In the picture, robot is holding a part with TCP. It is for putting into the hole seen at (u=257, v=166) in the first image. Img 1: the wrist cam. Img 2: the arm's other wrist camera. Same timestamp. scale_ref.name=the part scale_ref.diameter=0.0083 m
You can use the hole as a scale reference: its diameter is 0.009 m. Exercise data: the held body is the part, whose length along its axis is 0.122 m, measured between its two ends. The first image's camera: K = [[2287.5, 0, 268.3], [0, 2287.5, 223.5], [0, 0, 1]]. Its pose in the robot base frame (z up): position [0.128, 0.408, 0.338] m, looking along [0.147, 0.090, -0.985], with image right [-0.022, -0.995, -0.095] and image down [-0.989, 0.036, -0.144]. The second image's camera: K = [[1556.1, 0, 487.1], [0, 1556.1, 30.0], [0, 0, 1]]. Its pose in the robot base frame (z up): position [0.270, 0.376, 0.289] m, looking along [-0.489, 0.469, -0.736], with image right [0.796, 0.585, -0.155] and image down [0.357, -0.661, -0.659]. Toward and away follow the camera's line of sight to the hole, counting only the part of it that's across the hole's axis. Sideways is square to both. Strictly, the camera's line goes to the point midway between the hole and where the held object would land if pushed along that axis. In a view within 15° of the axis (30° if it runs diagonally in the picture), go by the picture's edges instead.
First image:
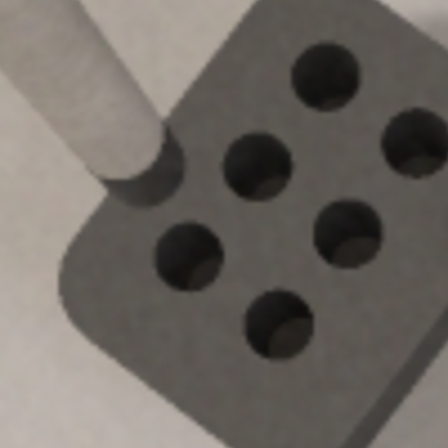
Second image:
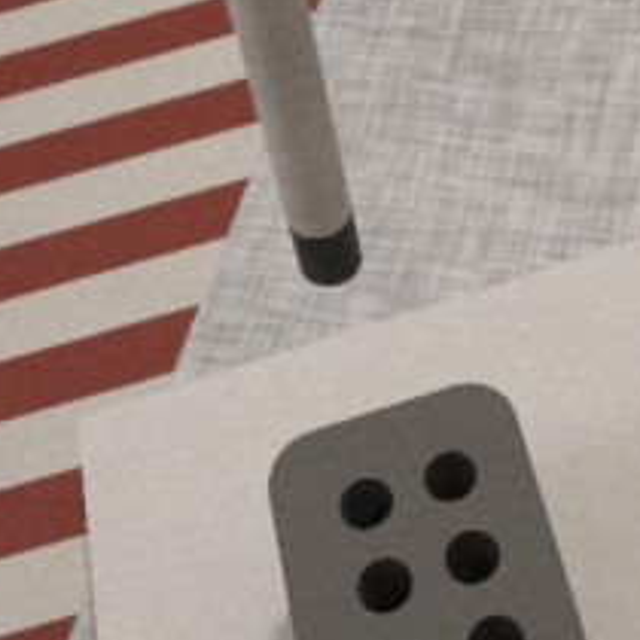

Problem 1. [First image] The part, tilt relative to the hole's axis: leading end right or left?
Right
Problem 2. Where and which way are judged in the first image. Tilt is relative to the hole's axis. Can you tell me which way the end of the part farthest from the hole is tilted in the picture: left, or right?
Left
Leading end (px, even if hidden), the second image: (331, 263)
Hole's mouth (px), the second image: (472, 556)
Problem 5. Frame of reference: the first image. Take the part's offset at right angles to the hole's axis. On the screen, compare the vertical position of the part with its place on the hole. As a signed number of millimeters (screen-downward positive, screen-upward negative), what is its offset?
+12.1 mm
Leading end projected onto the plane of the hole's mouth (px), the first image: (226, 261)
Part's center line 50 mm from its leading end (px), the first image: (14, 4)
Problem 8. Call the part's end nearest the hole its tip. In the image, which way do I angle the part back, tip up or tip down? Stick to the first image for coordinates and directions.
Tip up
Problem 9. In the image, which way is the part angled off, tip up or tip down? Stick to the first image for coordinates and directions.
Tip down
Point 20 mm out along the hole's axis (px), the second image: (450, 501)
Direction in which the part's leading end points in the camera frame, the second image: [0.06, 0.66, 0.75]
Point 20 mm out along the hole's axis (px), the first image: (240, 138)
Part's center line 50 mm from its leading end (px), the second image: (268, 6)
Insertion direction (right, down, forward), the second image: [0.16, 0.66, 0.74]
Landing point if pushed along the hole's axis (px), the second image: (429, 497)
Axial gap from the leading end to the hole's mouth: 69.4 mm
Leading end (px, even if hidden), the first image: (145, 169)
